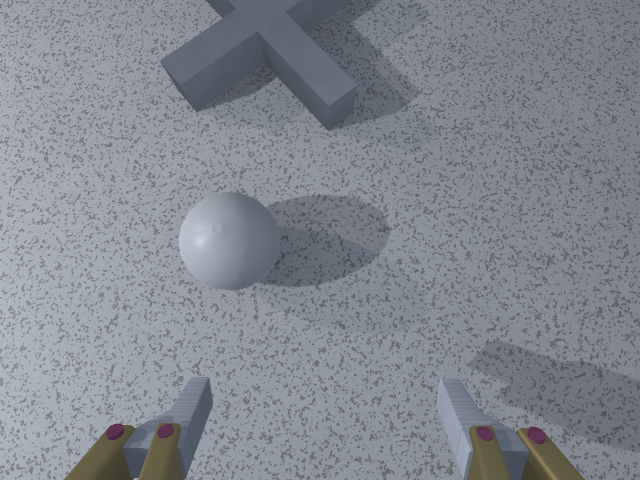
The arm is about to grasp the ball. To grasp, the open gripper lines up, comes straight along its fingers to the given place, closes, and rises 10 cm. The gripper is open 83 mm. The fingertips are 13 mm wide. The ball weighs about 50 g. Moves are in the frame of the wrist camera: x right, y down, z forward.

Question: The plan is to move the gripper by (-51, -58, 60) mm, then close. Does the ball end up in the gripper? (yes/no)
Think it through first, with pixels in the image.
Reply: Open fingertips: (150, 235) and (305, 235)
Their height above the table: 37 mm
Way in: clear.
The fingers overlap it by 20 mm from their tips.
Width at the pads: 51 mm
Once gripped, the pads press on it about 15° from head-on.
Weight: about 50 g
Center of mass: (231, 241)
The pads can hold that.
Answer: yes

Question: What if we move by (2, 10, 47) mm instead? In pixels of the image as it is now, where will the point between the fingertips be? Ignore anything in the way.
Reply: (327, 373)

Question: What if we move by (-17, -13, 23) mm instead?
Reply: (283, 339)

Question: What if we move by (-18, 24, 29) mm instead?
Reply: (283, 418)

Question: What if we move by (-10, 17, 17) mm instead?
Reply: (299, 414)
